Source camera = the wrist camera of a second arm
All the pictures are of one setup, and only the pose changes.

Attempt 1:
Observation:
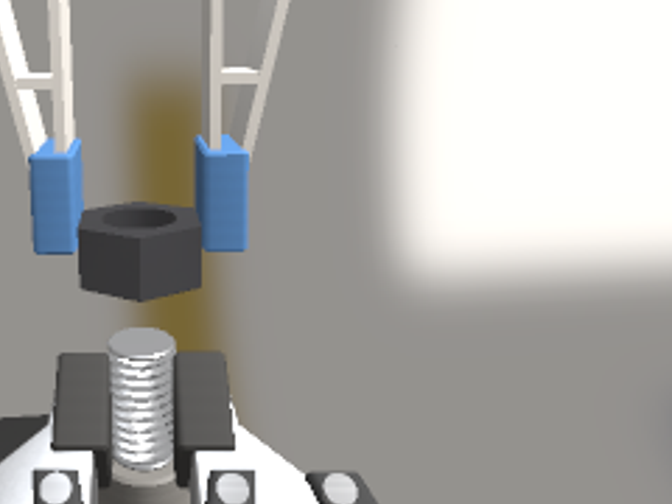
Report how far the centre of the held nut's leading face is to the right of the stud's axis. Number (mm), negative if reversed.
0.0
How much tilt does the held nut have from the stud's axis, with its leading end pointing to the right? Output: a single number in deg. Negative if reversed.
0
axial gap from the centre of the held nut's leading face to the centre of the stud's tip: 11.5 mm

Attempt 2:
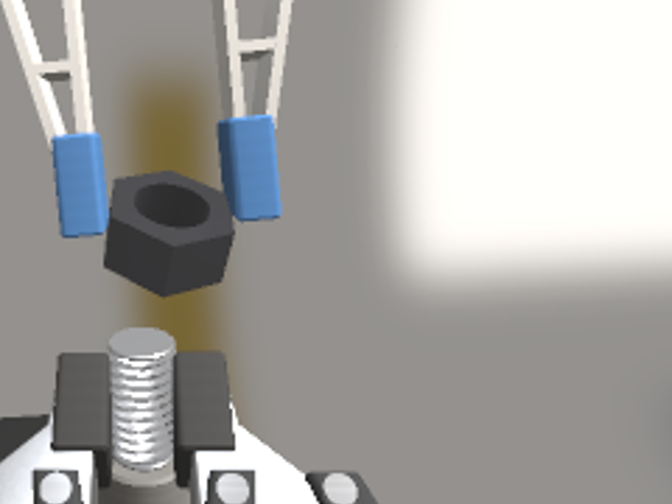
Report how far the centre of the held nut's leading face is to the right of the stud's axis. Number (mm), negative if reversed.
3.7
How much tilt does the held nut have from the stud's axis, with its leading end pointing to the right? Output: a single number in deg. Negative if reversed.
-10
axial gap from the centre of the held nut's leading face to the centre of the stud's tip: 14.7 mm

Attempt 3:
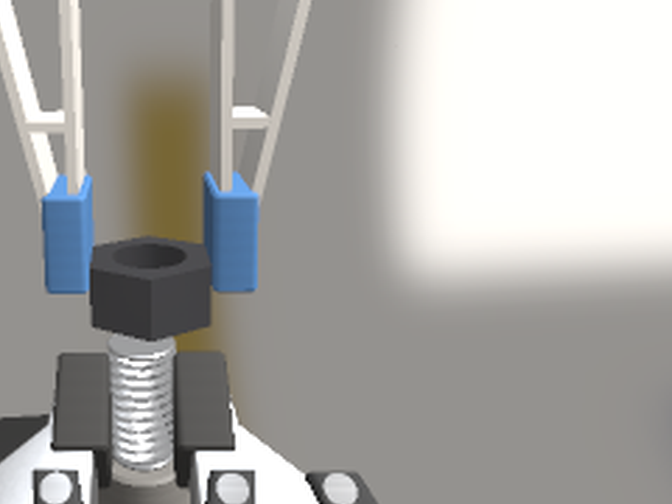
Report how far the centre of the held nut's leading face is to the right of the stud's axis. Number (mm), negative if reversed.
1.6
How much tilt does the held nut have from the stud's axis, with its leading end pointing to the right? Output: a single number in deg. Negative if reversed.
0
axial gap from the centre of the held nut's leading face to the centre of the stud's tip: 5.0 mm

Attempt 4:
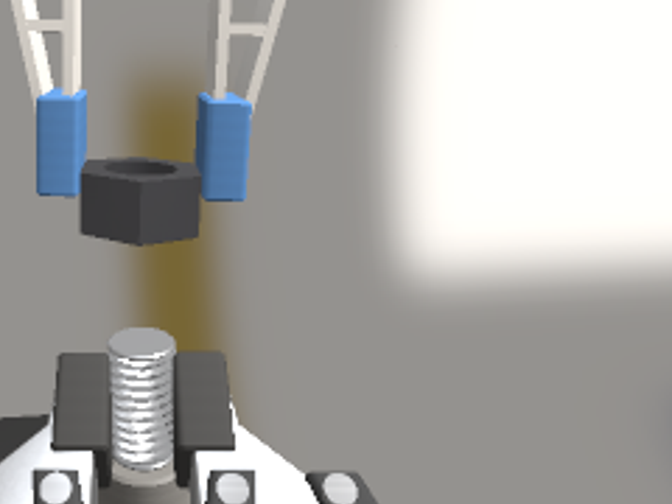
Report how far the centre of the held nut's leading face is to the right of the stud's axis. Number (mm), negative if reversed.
-0.1
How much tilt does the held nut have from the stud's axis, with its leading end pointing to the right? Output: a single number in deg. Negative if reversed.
-3
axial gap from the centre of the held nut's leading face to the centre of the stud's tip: 19.1 mm

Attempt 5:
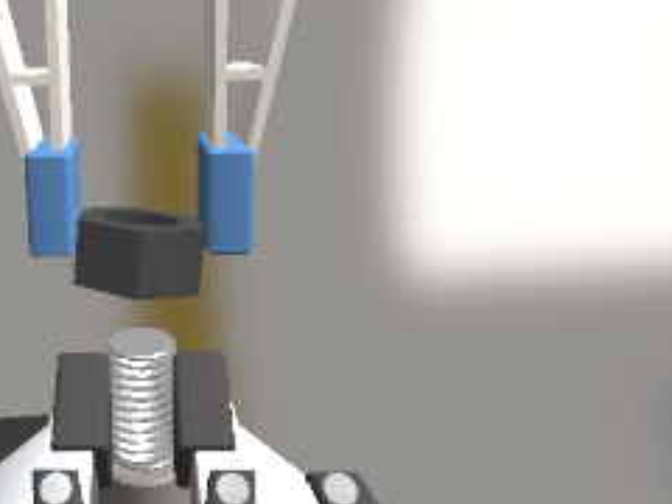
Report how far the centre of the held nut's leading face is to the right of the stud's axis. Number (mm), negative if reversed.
-0.7
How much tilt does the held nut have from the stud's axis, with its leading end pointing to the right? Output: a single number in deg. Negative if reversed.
-6
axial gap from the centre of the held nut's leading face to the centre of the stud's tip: 12.4 mm

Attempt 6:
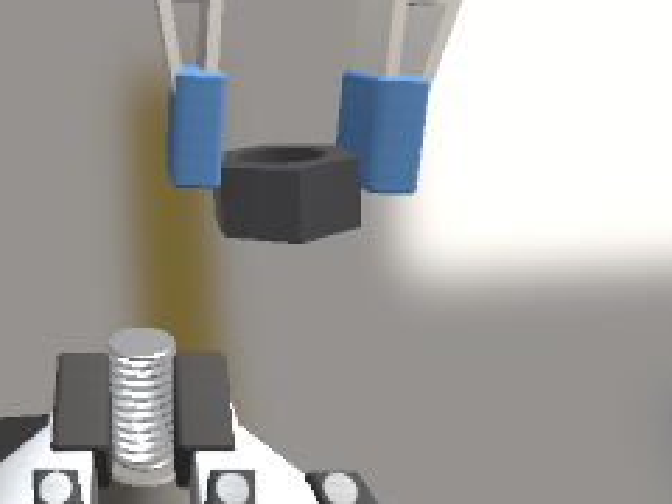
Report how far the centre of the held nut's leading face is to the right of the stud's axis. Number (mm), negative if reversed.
22.3
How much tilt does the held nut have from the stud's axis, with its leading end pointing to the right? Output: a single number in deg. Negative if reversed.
4
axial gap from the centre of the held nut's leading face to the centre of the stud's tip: 22.9 mm

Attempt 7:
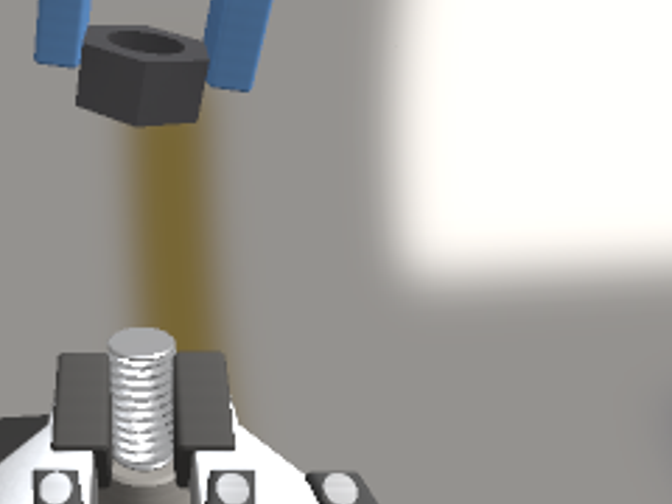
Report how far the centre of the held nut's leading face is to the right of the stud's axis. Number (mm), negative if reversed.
0.0
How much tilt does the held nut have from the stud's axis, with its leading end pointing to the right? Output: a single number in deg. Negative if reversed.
-9
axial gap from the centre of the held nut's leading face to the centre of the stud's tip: 40.1 mm

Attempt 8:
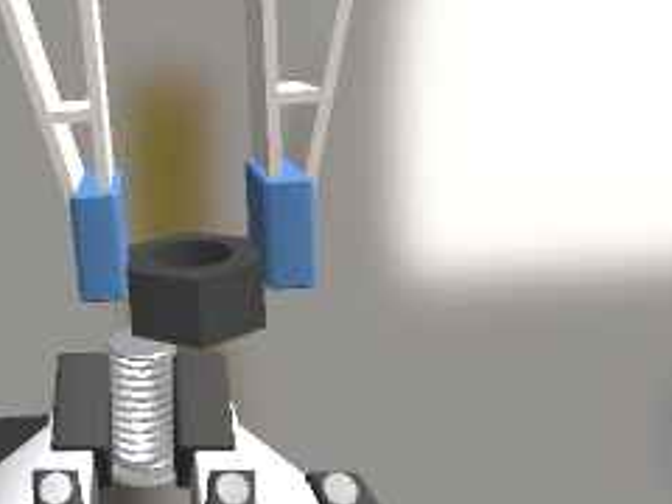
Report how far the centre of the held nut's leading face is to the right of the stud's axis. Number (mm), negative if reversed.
8.8
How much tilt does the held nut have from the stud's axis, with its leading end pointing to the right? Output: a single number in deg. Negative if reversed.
4
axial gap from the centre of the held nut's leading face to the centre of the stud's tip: 8.7 mm
